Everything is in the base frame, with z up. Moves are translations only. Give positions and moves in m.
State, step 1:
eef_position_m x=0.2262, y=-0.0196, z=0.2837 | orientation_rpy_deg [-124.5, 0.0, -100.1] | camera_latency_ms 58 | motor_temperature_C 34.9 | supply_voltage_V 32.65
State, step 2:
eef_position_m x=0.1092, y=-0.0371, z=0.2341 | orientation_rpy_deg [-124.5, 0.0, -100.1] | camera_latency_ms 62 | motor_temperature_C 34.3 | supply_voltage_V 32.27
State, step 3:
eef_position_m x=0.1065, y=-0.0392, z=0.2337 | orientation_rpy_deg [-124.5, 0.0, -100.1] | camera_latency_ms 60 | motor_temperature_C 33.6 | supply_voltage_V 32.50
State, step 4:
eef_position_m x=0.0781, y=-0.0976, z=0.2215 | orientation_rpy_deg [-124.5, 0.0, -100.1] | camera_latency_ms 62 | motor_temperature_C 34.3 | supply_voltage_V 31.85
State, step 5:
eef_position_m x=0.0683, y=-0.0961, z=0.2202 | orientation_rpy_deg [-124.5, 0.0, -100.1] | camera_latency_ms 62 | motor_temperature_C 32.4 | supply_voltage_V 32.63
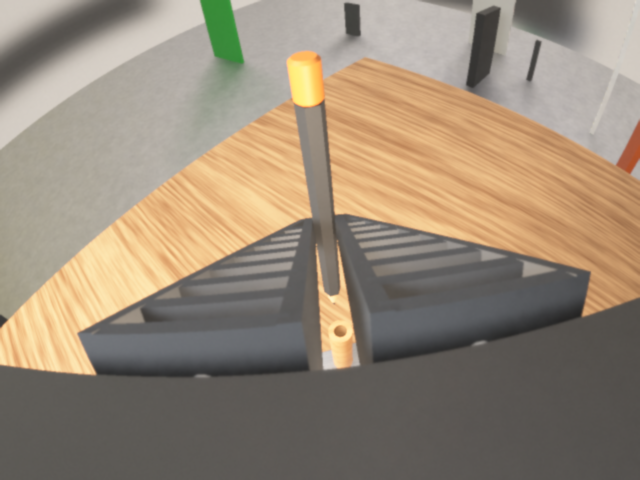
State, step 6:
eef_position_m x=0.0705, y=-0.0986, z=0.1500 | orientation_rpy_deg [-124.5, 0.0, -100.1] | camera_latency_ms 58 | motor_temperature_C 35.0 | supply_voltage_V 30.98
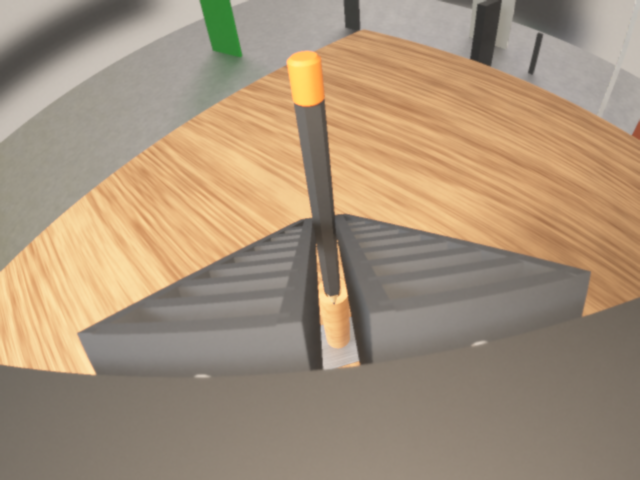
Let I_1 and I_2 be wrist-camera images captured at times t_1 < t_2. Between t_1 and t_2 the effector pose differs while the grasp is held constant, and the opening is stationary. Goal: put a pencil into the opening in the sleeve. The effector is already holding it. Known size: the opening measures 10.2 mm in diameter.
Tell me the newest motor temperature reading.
35.0 C
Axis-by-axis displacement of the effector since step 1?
x=-0.1557, y=-0.0790, z=-0.1337
